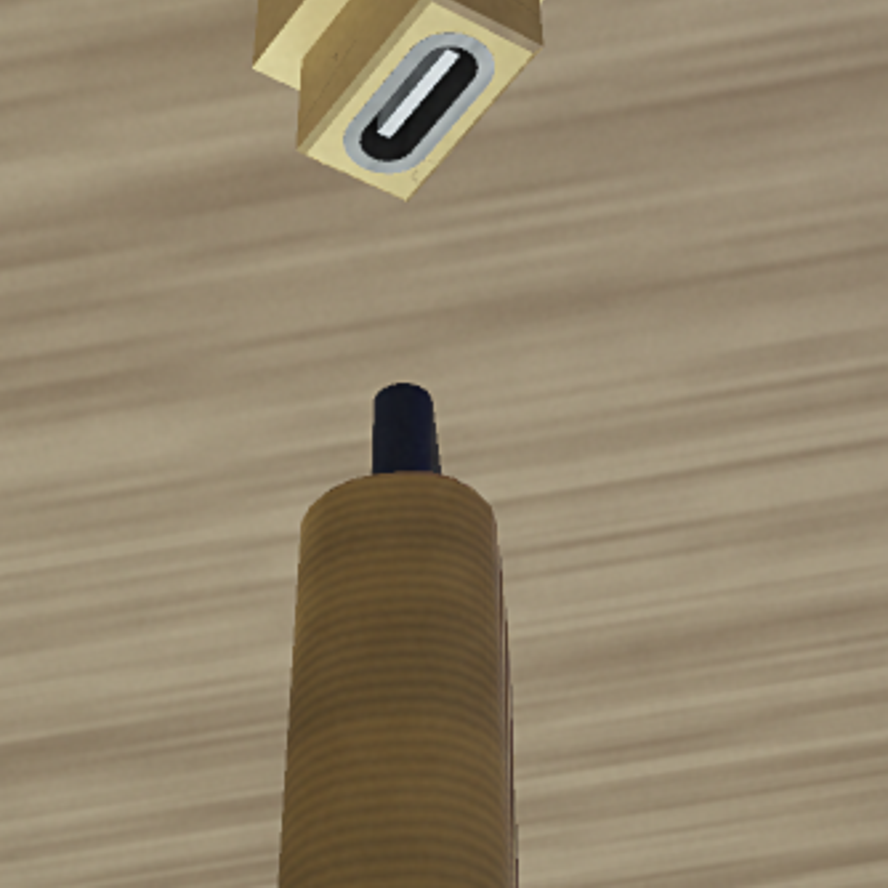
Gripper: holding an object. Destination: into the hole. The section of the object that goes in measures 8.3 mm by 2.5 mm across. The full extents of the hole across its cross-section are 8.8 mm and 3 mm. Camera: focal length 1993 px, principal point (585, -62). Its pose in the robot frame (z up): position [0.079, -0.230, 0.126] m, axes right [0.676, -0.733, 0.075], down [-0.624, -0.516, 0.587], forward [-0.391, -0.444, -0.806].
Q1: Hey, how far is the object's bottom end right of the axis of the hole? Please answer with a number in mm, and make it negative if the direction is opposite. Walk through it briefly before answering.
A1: Tip at (409, 444), hole at (418, 104)
Gap along the axis ≈ 21.7 mm
Pushed straight in, it lands at (407, 113)
Its miss has a component of 10.3 px left
Scale that way ≈ 19.33 px/mm
Offset = 10.3 / 19.33 = 0.5 mm
Final answer: -0.5
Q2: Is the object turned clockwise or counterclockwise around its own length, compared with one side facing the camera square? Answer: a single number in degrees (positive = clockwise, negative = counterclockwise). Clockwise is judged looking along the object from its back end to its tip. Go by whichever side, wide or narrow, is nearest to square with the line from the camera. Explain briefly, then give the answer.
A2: Across its tip, its midline runs from (380, 446) to (438, 442)
Square to the camera, that would run from (380, 444) to (438, 444)
So it's rolled about 6° counterclockwise
Final answer: -6
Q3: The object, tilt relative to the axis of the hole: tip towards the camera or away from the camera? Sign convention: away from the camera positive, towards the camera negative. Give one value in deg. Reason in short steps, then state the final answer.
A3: Tip at (409, 444)
10 mm back along its center line: (407, 644)
If it were straight, that would be at (410, 646)
The difference has a component of 2.3 px towards the camera
At about 15.38 px/mm, that's 2.3 / 15.38 = 0.1 mm
Its back end leans asin(0.1 / 10) = 1° that way, so its tip points away from the camera
Final answer: 1
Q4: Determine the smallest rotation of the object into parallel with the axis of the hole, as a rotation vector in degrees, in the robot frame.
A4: [1, 0, 0]
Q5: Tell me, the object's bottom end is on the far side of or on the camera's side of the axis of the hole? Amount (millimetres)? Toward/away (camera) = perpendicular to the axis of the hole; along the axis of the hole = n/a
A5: Far side, 0.6 mm
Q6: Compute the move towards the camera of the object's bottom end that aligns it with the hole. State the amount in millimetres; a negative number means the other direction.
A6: 0.6
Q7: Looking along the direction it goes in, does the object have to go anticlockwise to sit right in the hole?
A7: No
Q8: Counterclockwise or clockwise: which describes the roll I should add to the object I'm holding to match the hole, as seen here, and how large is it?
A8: Clockwise, 38°.
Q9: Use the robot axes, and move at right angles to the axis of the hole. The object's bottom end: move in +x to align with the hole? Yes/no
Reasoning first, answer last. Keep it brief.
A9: Move right ≈ 0.5 mm, along [0.64, -0.76, 0.00]
Move away from the camera ≈ -0.6 mm, along [-0.76, -0.64, 0.00]
x: 0.5 × 0.64 + -0.6 × -0.76 = 0.8 mm
Final answer: Yes
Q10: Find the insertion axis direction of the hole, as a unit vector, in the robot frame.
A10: [0.00, 0.00, -1.00]
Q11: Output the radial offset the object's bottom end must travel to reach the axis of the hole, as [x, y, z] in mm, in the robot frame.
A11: [0.8, 0.0, 0.0]
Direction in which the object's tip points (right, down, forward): [-0.06, -0.57, 0.82]
